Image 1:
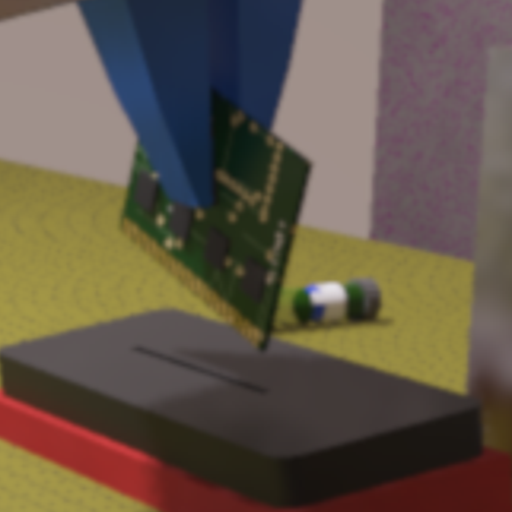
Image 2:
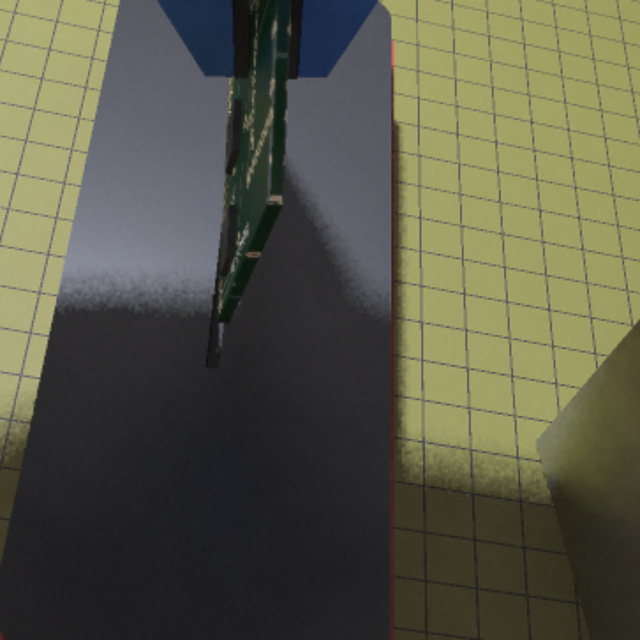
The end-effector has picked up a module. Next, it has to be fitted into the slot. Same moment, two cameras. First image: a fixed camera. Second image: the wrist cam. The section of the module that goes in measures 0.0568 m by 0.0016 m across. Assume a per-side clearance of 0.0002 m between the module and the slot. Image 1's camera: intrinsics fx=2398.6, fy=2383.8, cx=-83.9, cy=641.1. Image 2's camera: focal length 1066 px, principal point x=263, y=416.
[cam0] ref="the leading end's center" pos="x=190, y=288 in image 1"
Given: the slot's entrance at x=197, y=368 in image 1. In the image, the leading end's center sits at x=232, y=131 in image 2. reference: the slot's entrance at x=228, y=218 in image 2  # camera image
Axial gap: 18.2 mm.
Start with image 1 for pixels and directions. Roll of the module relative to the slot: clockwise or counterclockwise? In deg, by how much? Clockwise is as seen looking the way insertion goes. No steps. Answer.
Counterclockwise, 4 degrees

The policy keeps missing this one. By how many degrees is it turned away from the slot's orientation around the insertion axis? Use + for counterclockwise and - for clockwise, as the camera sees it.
4°

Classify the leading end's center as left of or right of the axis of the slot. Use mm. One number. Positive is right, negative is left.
0.0

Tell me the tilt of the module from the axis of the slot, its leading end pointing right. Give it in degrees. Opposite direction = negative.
-16

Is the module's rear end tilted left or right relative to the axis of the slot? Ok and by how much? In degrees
Right, 16 degrees

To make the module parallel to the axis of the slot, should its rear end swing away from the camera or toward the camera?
Away

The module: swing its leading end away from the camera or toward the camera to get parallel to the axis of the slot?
Toward
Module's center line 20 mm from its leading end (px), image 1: x=208, y=205
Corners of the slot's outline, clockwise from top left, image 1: x=131, y=348, x=138, y=347, x=269, y=390, x=261, y=392
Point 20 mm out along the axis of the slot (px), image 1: x=189, y=280
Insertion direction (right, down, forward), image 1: [0.13, 0.93, 0.35]
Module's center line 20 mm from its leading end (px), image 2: x=252, y=59
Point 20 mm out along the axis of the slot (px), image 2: x=232, y=120
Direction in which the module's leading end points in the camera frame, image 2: [-0.15, 0.19, 0.97]
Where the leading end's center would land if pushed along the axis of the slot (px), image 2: x=228, y=218
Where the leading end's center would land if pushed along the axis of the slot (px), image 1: x=197, y=369
